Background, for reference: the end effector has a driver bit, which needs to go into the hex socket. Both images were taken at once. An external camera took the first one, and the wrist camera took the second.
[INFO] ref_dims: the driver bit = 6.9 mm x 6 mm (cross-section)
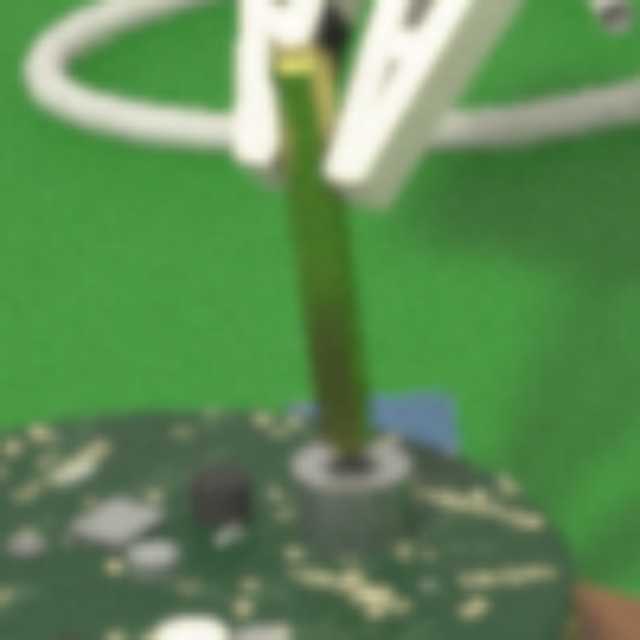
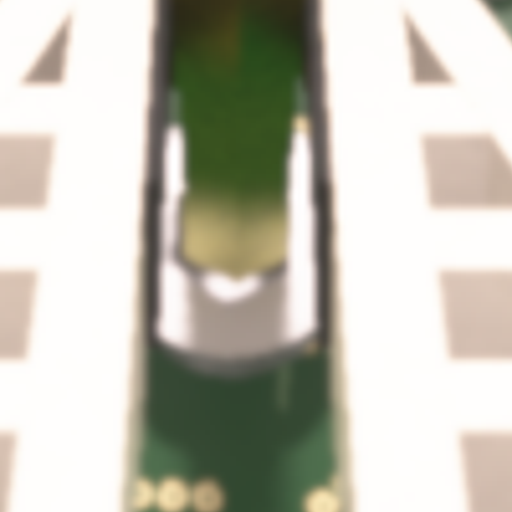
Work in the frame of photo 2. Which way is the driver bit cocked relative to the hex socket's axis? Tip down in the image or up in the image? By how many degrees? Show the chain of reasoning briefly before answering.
Tip at [236, 228]
30 mm back along its center line: [237, 44]
If it were straight, that would be at [235, 120]
The difference has a component of 77.9 px up in the image
At about 20.99 px/mm, that's 77.9 / 20.99 = 3.7 mm
Its rear end leans asin(3.7 / 30) = 7° that way, so its tip points down in the image
Final answer: 7° down

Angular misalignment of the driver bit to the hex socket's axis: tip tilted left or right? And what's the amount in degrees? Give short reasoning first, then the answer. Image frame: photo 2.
Tip at [236, 228]
30 mm back along its center line: [237, 44]
If it were straight, that would be at [235, 120]
The difference has a component of 2.3 px right
At about 21.12 px/mm, that's 2.3 / 21.12 = 0.1 mm
Its rear end leans asin(0.1 / 30) = 0° that way
Final answer: 0°

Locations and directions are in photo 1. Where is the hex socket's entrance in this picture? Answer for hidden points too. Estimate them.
[351, 464]

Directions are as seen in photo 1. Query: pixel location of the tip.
[348, 444]

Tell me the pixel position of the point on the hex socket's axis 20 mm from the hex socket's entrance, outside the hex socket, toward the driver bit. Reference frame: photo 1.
[342, 310]

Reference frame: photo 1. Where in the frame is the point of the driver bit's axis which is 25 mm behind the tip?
[324, 258]

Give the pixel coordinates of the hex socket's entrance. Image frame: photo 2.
[232, 233]

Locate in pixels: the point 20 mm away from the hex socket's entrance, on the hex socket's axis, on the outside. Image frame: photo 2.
[230, 168]

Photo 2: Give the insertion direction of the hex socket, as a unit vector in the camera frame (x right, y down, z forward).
[0.00, 0.40, 0.92]

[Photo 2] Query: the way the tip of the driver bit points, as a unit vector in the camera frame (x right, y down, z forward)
[0.00, 0.51, 0.86]

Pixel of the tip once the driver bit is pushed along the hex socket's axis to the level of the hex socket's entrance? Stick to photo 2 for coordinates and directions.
[236, 235]

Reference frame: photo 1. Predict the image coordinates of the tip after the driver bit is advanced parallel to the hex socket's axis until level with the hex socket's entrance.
[350, 464]

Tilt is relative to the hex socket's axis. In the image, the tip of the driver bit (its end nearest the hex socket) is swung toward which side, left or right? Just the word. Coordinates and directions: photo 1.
right

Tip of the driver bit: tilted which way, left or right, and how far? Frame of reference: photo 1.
4° to the right
